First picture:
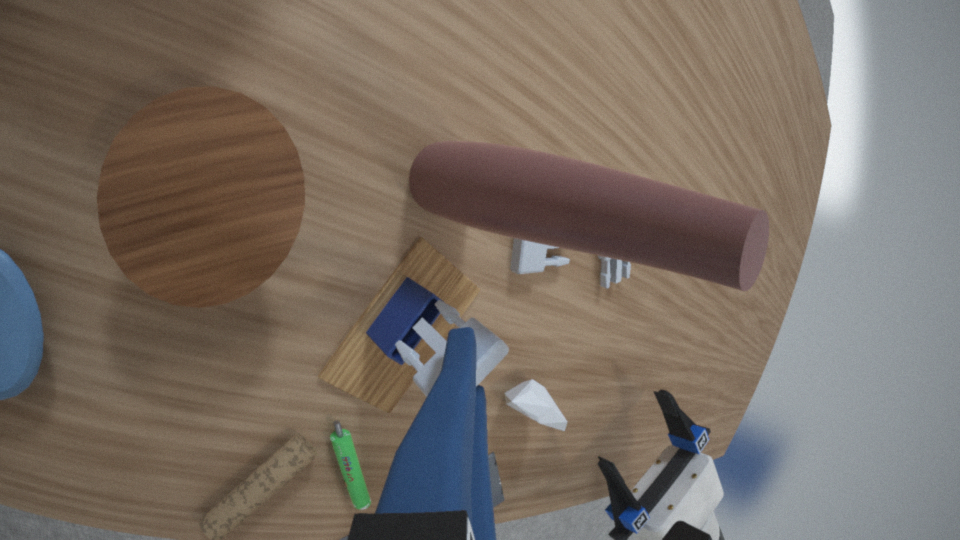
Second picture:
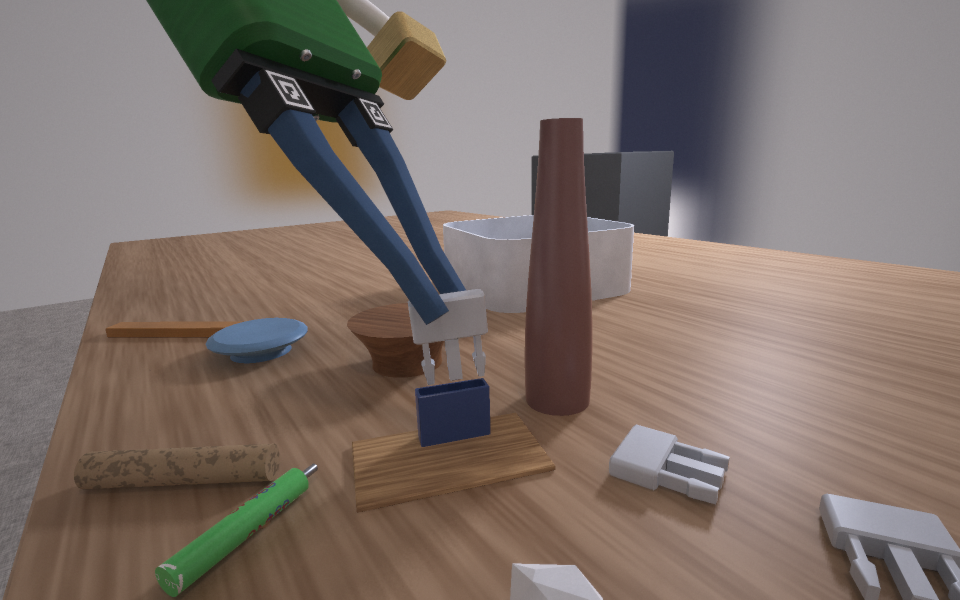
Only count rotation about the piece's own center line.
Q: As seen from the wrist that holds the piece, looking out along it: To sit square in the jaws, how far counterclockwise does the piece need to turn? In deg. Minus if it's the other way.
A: -30

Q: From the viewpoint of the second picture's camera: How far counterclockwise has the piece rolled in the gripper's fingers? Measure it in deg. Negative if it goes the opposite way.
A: +30
